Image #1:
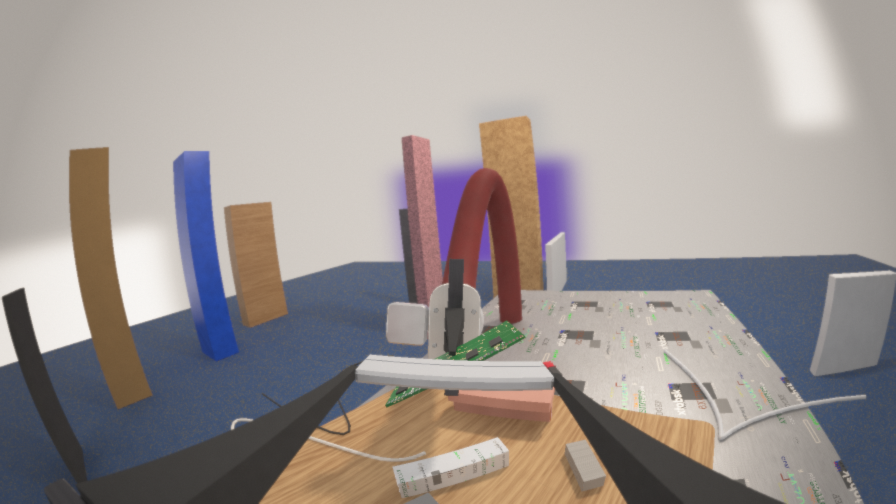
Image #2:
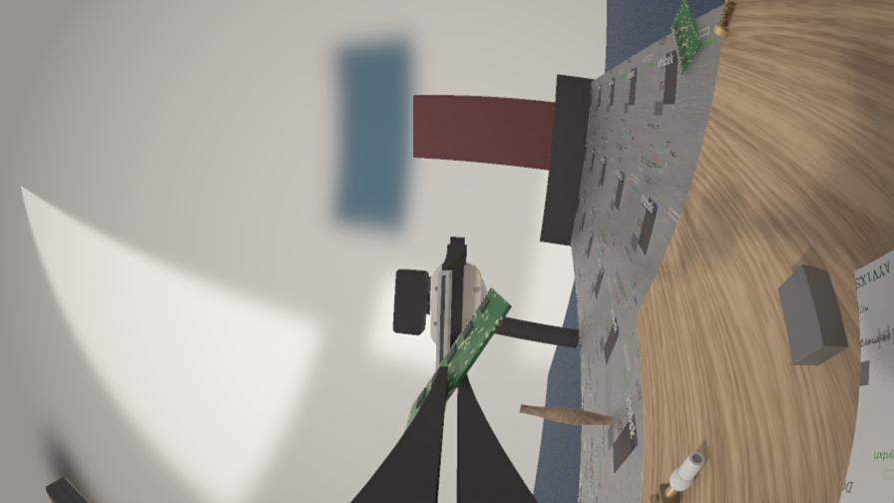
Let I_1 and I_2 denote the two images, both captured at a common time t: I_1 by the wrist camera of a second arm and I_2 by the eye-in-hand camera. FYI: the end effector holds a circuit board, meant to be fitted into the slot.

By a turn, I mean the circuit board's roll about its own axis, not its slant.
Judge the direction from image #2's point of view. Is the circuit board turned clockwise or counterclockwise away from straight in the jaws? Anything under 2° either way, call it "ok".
clockwise
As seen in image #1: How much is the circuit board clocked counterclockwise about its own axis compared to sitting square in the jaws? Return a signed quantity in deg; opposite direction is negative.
30.5
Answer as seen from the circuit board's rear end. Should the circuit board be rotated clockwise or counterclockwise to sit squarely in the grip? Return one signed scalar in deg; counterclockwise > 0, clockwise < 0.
30.5
